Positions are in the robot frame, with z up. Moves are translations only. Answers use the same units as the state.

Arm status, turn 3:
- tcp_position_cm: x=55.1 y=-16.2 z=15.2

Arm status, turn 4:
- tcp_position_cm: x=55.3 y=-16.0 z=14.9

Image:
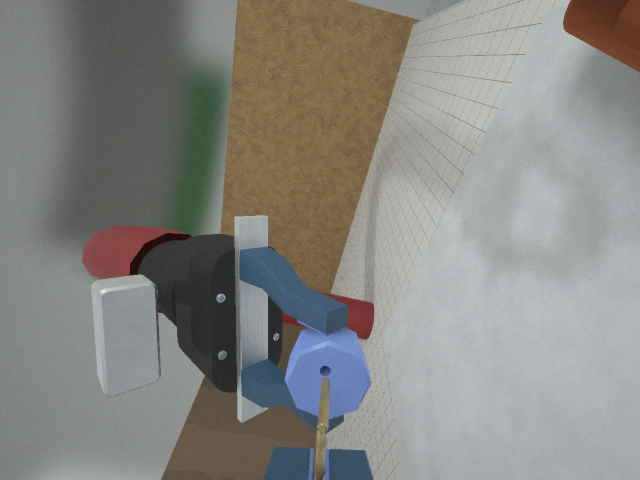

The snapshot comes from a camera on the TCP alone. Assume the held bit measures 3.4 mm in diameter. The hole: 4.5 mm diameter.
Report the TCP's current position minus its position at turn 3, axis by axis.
x=0.2 y=0.2 z=-0.3
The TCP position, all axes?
x=55.3 y=-16.0 z=14.9
